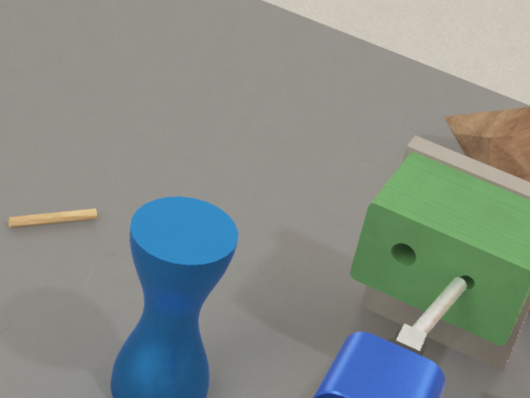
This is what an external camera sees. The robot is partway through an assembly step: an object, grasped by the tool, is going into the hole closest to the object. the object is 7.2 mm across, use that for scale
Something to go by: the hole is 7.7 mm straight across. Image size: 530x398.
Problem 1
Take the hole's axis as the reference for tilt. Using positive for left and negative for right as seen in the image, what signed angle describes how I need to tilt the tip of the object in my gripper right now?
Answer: 8°
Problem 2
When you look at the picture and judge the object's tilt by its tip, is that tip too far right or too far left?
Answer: The tip is too far right.
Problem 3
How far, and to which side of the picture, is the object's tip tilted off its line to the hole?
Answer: 8° to the right
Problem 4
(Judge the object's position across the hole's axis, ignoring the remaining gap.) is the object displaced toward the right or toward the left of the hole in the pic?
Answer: toward the left
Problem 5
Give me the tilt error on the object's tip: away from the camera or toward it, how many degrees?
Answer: Toward the camera, 7°
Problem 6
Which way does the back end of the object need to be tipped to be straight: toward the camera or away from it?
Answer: The back end needs to be tipped toward the camera.
